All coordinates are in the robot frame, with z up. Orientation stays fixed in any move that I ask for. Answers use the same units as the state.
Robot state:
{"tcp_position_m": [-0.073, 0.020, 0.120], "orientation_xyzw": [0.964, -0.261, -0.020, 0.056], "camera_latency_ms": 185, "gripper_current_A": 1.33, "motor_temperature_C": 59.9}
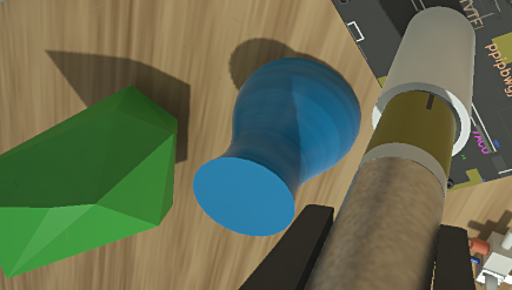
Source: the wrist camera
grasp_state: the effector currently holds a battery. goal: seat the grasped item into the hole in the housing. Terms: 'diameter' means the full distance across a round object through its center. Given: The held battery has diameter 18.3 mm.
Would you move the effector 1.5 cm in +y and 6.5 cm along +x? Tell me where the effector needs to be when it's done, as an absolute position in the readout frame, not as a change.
[-0.008, 0.035, 0.120]
